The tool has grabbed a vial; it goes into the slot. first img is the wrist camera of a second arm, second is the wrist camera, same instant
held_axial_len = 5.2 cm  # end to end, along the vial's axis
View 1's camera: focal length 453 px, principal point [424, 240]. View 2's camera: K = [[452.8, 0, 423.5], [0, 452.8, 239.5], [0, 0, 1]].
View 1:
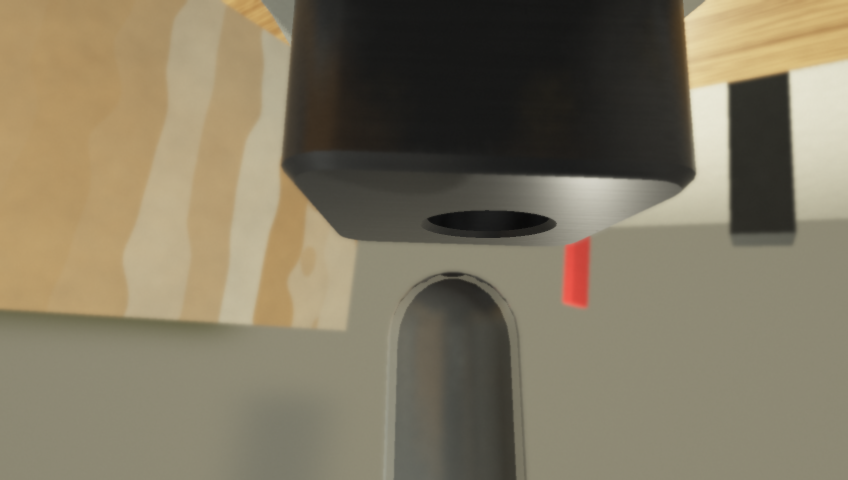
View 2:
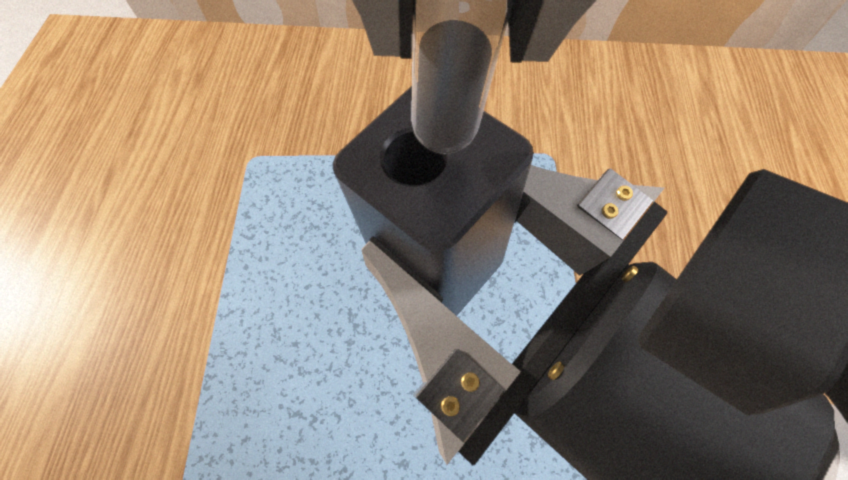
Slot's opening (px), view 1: [487, 226]
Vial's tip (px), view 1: [452, 274]
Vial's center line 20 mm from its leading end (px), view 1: [454, 455]
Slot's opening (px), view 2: [415, 155]
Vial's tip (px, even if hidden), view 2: [443, 136]
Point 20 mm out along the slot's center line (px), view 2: [408, 102]
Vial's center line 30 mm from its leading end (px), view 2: [456, 46]
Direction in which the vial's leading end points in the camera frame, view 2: [-0.03, 0.31, 0.95]
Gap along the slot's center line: 7.2 mm
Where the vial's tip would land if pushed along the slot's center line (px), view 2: [443, 153]
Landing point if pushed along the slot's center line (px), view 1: [453, 216]

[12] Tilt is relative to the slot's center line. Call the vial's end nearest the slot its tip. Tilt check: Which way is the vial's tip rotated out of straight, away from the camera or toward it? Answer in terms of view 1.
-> The tip is rotated 7.5° away from the camera.

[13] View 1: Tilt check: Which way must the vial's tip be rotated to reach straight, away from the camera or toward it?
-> The tip must be rotated 7.5° toward the camera.

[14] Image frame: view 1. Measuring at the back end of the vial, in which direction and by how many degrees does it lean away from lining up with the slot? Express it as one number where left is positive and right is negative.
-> -1.7°

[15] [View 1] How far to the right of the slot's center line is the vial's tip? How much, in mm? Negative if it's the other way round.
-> -4.3

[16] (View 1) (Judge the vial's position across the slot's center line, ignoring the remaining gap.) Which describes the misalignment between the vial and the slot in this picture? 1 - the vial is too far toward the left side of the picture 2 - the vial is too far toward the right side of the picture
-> 1

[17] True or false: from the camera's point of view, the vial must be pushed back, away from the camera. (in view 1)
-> True

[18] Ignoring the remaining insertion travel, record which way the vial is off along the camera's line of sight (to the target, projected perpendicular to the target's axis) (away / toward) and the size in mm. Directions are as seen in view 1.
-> Toward, 5.8 mm
